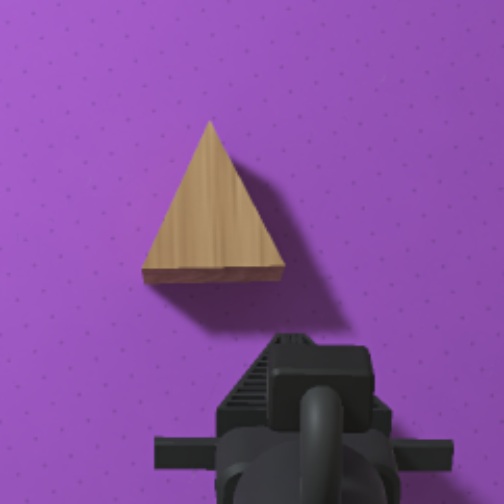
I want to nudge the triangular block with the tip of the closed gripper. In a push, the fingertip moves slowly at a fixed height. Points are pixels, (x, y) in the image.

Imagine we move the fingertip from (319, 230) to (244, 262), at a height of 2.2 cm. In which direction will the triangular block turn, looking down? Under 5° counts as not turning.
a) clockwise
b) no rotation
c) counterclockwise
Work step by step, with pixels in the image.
In the image, it goes mostly left.
The center of mass is at (211, 227).
The push's line passes below the center of mass.
Pushing left, below the center of mass, turns it clockwise.
Answer: a
